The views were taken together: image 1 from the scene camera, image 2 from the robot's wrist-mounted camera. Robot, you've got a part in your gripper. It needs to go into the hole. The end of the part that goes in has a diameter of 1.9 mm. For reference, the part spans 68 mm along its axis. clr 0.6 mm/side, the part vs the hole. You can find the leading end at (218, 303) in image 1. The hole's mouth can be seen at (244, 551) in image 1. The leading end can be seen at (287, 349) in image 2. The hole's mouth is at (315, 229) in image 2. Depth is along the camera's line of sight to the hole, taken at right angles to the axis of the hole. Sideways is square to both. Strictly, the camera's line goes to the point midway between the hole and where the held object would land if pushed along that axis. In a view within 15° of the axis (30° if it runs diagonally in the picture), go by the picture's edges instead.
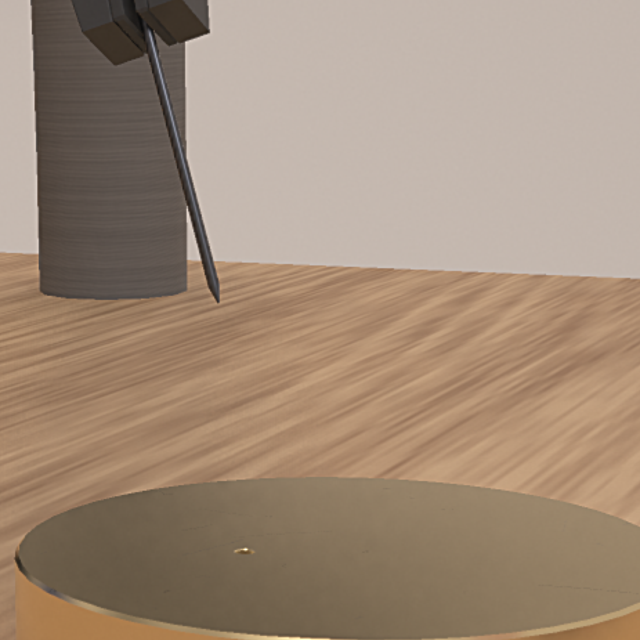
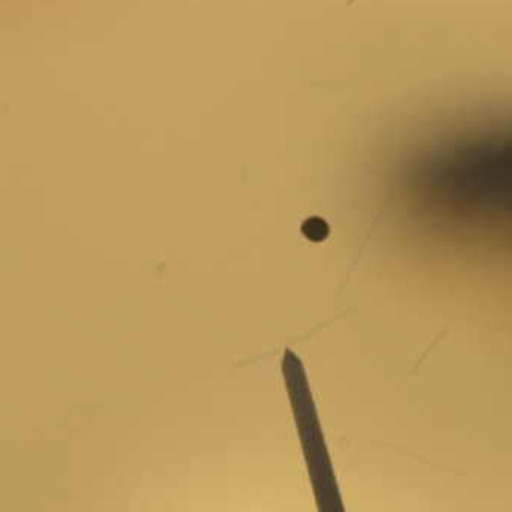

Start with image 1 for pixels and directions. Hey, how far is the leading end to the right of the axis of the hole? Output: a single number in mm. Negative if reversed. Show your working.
Leading end at (218, 303), hole at (244, 551)
Gap along the axis ≈ 41.2 mm
Pushed straight in, it lands at (218, 549)
Its miss has a component of 26.2 px to the left
Scale that way ≈ 6.05 px/mm
Offset = 26.2 / 6.05 = 4.3 mm
=> -4.3
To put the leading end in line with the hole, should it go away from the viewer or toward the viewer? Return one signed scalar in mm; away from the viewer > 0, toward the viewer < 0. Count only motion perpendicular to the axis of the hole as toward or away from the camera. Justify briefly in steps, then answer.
Image 1: leading end at (218, 303), hole at (244, 551)
Image 2: leading end at (287, 349), hole at (315, 229)
Let g be the gap along the axis, d the offset away from image 1's camera, and s the offset to the right in image 1
s ≈ -4.3 mm
In image 1 it looks 40.2 mm out along the axis: 0.97 g + 0.25 d = 40.2
In image 2 it looks 3.6 mm across the axis (right is positive): 0.75 d - 0.66 s = 3.6
Solving: g = 41.2 mm, d = 1.0 mm
=> -1.0
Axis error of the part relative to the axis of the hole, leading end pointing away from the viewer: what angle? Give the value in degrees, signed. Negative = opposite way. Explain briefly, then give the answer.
If it were straight, the part would be seen about 83° from end-on
It's seen about 97° from end-on
Its rear end leans 97 - 83 = 14° away from the viewer, so its leading end points toward the viewer
=> -14
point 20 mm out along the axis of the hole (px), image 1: (245, 432)
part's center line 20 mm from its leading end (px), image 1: (187, 186)
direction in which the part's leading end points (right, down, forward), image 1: [0.24, 0.96, -0.10]
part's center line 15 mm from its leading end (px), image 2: (313, 446)
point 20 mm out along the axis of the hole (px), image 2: (282, 278)
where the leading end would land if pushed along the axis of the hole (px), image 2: (354, 230)
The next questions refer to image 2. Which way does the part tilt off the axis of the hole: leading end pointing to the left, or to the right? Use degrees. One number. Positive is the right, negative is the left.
-21
